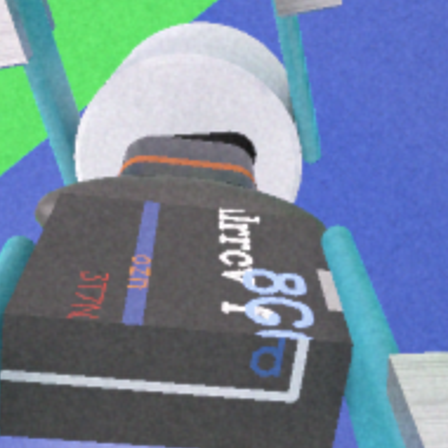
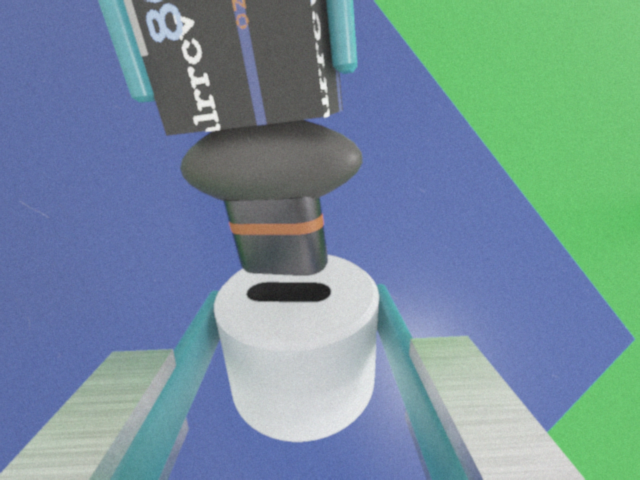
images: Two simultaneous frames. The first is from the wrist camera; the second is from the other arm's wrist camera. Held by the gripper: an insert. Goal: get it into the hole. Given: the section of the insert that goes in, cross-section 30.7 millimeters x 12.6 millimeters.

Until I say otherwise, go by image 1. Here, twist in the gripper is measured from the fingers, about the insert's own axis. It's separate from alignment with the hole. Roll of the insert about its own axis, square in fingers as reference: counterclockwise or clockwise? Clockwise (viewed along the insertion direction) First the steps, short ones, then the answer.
Across its leading end, its midline runs from [128, 156] to [248, 169]
Square in the fingers, that would run from [128, 164] to [249, 161]
So it's rolled about 8° clockwise
Answer: Clockwise

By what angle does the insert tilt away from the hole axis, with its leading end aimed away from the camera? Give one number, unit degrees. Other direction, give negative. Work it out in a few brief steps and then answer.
If it were straight, the insert would be seen about 23° from end-on
It's seen about 21° from end-on
Its tail end leans 23 - 21 = 2° toward the camera, so its leading end points away from the camera
Answer: +2

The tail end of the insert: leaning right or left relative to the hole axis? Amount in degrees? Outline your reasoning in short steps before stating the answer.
Leading end at [189, 163]
50 mm back along its center line: [183, 266]
If it were straight, that would be at [156, 268]
The difference has a component of 25.0 px right
At about 5.73 px/mm, that's 25.0 / 5.73 = 4.4 mm
Its tail end leans asin(4.4 / 50) = 5° that way, so its leading end points left
Answer: 5° right

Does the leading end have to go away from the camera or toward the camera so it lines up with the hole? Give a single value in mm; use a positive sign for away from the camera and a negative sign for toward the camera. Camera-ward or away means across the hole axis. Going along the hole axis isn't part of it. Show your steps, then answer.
Image 1: leading end at [189, 163], hole at [196, 157]
Image 2: leading end at [284, 265], hole at [288, 291]
Let g be the gap along the axis, d the offset away from image 1's camera, and s the offset to the right in image 1
s ≈ -1.2 mm
In image 1 it looks 1.8 mm out along the axis: 0.37 g + 0.93 d + 0.01 s = 1.8
In image 2 it looks 8.7 mm out along the axis: 0.83 g + 0.46 d + 0.31 s = 8.7
Solving: g = 12.6 mm, d = -3.1 mm
Answer: +3.1

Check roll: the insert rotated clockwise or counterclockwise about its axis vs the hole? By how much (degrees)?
13° clockwise

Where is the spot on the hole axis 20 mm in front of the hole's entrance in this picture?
[187, 188]

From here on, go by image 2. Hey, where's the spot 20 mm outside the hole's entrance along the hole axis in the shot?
[284, 241]

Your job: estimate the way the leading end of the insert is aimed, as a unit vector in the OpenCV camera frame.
[0.13, 0.90, 0.41]

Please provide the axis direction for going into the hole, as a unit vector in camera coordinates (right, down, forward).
[0.03, 0.91, 0.42]

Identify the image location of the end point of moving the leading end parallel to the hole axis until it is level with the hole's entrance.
[287, 297]

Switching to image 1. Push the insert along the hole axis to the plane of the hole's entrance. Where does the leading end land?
[195, 144]

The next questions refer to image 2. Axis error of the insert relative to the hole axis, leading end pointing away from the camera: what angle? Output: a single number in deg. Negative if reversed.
-1
